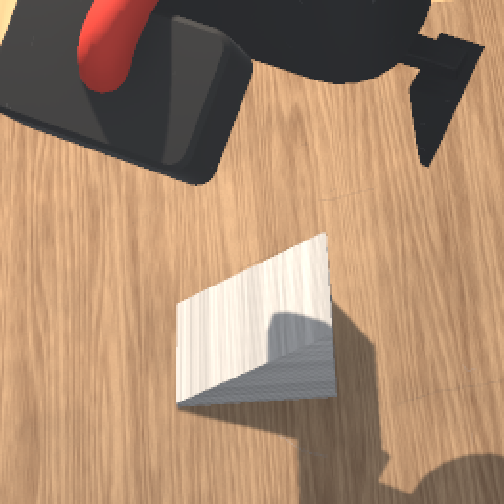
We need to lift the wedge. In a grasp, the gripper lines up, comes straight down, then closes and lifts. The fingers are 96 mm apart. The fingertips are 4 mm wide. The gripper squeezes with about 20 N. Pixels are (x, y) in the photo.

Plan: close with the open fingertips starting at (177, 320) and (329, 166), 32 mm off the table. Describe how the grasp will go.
The fingers miss it, and close on air.
